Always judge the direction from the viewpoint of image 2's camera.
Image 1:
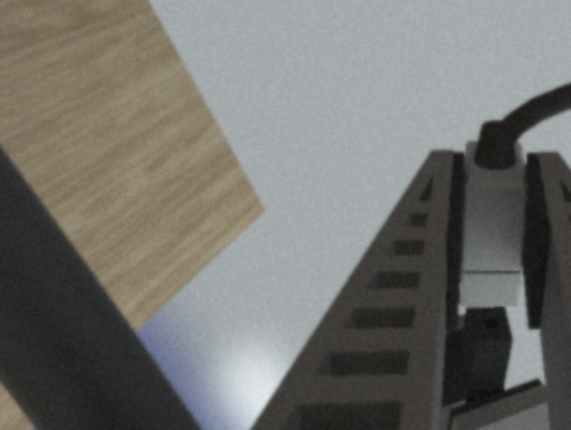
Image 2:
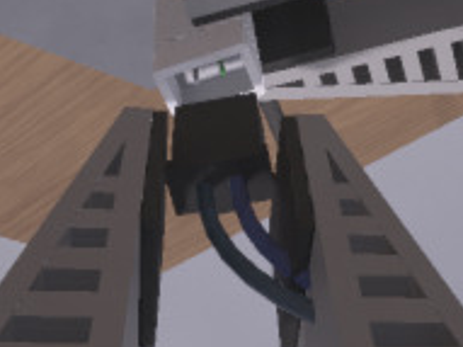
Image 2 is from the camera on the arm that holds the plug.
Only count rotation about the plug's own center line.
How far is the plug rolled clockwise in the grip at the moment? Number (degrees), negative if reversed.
-14.7
